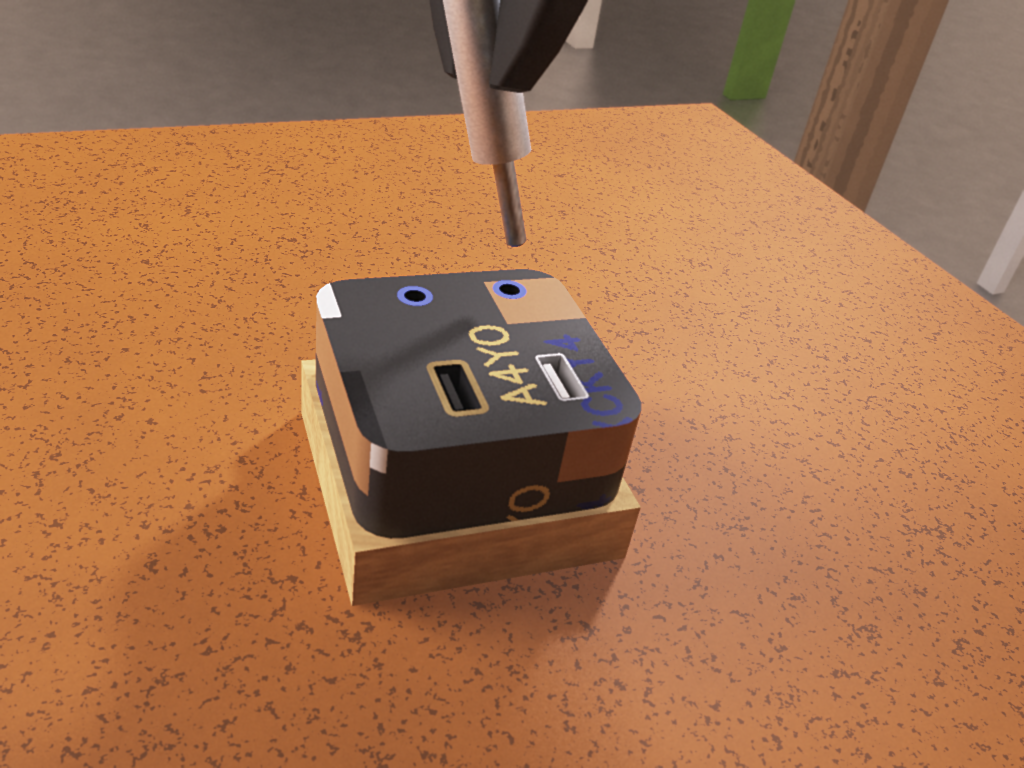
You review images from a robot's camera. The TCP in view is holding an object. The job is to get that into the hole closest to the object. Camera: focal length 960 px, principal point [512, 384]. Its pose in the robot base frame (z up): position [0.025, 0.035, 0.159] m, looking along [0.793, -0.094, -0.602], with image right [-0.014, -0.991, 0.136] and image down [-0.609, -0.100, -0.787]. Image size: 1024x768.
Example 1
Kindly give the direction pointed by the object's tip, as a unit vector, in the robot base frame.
[-0.10, -0.29, -0.95]
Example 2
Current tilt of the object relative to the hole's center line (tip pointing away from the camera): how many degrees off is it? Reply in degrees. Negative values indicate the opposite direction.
-4
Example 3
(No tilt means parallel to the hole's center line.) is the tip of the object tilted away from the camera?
no
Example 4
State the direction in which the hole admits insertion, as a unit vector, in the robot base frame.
[0.00, 0.00, -1.00]
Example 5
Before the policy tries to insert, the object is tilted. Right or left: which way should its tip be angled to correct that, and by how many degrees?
Left, 17 degrees
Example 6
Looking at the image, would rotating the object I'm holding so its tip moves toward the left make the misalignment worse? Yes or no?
No
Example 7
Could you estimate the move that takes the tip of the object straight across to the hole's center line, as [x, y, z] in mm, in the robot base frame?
[-0.1, 0.0, 0.0]
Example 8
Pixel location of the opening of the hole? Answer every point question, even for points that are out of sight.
[509, 289]
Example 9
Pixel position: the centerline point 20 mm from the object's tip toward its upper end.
[499, 143]
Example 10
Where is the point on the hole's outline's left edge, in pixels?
[499, 287]
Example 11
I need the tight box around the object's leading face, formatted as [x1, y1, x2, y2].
[509, 240, 524, 247]
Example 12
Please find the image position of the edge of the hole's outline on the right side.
[520, 291]
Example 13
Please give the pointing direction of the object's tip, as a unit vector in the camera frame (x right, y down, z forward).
[0.16, 0.84, 0.52]
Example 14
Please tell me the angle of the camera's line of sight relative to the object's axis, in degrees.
67°
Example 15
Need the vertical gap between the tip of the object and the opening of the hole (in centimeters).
1.0 cm
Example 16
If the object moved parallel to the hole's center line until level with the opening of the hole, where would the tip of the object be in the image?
[509, 289]
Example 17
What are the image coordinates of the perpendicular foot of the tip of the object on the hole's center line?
[516, 244]
